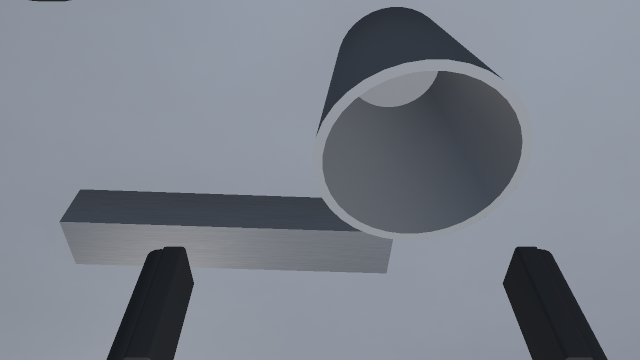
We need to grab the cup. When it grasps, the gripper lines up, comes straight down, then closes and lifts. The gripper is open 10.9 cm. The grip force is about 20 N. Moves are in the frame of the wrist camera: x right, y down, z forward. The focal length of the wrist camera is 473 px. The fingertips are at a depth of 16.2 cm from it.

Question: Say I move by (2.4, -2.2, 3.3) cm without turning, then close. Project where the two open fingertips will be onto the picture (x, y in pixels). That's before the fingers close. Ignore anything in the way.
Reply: (270, 196) and (534, 196)

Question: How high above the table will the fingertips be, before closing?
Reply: 6.1 cm

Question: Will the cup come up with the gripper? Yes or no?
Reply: No
